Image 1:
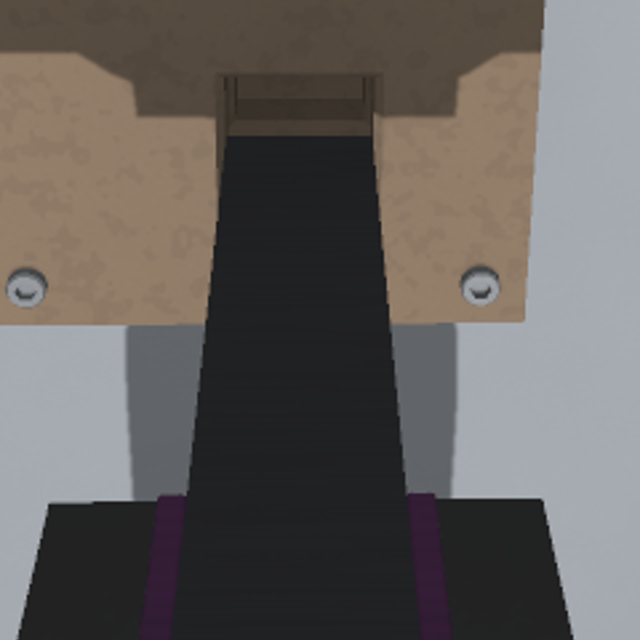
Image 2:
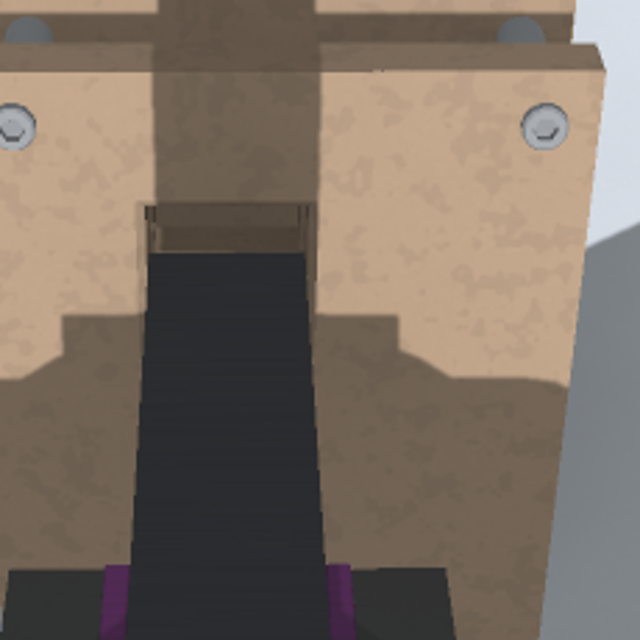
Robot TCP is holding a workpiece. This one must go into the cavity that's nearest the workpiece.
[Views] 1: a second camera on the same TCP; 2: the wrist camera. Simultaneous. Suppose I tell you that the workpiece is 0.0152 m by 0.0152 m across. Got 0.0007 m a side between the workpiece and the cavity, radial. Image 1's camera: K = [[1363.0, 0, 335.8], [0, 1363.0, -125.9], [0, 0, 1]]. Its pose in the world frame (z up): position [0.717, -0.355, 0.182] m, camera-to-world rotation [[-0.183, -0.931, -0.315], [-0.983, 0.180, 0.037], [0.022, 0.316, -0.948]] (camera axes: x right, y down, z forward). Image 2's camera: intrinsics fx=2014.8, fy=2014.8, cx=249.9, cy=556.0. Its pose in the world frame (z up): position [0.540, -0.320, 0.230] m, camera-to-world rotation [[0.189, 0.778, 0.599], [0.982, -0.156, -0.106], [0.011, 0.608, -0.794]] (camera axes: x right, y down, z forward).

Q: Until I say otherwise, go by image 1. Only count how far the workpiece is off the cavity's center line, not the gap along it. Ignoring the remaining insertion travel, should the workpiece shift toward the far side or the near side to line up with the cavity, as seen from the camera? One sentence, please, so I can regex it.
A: It should shift toward the near side.
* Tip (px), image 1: (299, 200)
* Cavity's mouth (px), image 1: (299, 148)
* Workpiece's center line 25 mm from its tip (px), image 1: (298, 354)
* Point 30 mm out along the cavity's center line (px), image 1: (298, 316)
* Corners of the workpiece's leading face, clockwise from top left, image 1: (225, 136), (372, 136), (369, 261), (228, 262)
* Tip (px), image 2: (227, 319)
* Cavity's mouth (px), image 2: (227, 282)
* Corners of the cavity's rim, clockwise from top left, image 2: (144, 210), (308, 210), (305, 350), (148, 350)
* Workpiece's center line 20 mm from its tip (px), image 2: (227, 432)
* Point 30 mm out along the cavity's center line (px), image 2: (227, 446)
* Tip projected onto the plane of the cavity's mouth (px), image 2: (226, 274)
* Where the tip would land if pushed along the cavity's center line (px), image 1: (299, 155)
